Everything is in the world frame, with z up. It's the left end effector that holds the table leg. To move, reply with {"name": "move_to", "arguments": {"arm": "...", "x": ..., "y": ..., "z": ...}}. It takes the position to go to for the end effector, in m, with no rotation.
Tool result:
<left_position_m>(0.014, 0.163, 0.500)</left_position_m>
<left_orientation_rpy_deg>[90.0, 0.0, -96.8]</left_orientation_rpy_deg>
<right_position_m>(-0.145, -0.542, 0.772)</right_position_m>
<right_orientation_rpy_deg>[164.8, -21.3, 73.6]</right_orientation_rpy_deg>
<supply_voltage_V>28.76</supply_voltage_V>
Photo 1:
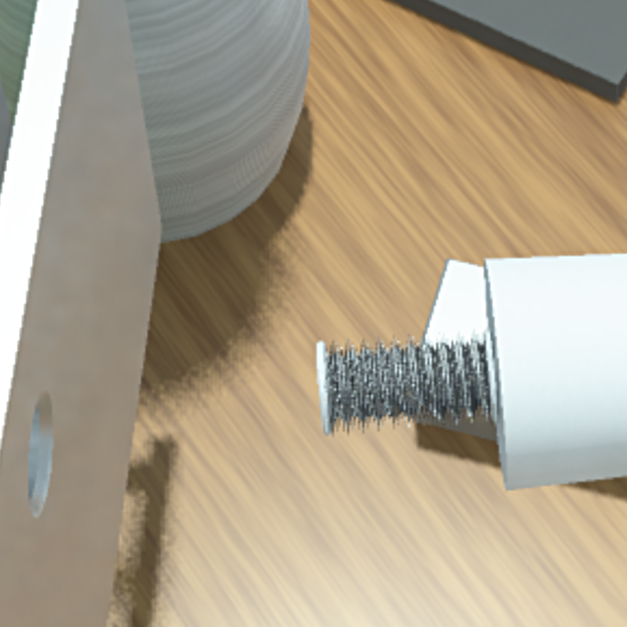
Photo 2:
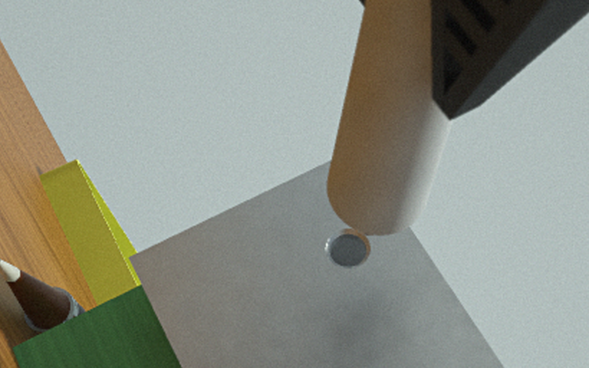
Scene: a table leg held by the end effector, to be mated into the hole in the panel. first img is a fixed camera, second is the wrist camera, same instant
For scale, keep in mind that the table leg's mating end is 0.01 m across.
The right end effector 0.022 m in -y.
{"name": "move_to", "arguments": {"arm": "right", "x": -0.145, "y": -0.564, "z": 0.772}}

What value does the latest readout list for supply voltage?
28.76 V
